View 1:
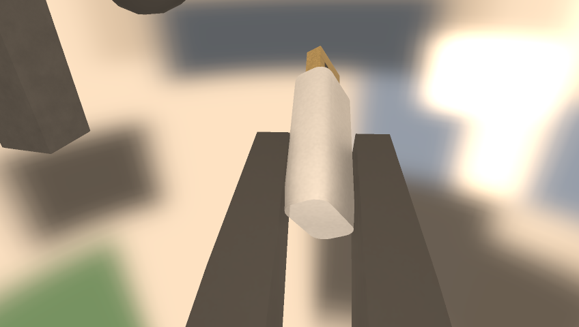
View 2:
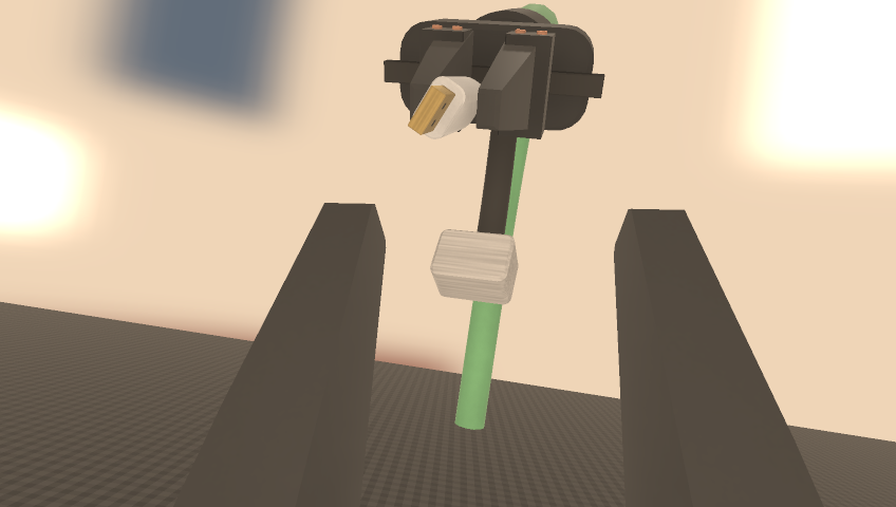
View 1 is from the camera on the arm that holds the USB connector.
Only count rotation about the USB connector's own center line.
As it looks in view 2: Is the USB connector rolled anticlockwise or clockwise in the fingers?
clockwise

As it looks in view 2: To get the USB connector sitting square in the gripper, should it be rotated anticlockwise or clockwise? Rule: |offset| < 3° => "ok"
anticlockwise

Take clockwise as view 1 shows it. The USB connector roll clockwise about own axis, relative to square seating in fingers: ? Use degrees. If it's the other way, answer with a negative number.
-29

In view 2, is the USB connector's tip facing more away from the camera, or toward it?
toward
